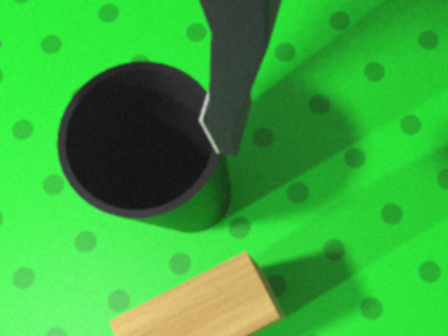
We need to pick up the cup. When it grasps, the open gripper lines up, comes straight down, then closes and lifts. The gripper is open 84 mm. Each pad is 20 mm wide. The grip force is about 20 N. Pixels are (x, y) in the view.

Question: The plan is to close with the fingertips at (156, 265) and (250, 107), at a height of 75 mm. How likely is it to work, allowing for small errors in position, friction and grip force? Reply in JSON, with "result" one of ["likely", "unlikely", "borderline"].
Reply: {"result": "borderline"}
